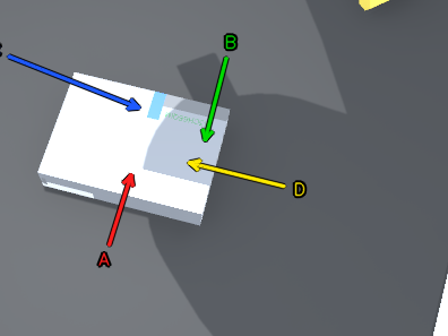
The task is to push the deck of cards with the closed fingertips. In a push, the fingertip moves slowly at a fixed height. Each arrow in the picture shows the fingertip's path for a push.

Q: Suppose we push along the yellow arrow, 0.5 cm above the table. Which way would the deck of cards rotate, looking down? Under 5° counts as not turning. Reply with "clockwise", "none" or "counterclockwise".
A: none
